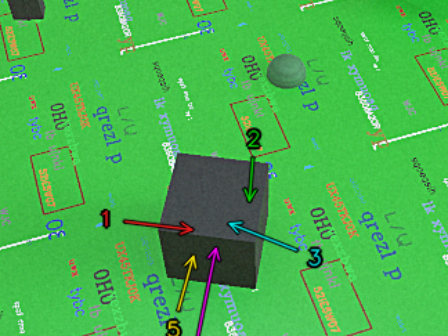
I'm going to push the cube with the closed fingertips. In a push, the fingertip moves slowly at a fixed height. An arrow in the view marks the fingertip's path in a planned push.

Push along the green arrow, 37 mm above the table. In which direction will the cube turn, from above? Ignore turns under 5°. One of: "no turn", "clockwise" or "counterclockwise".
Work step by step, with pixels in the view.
The push goes from (252, 157) to (249, 200).
In the view, it goes mostly down.
The center of mass is at (216, 221). Projected to the push's height, it's at (216, 215).
The push's line passes right of the center of mass.
Pushing down, right of the center of mass, turns it clockwise.
Answer: clockwise
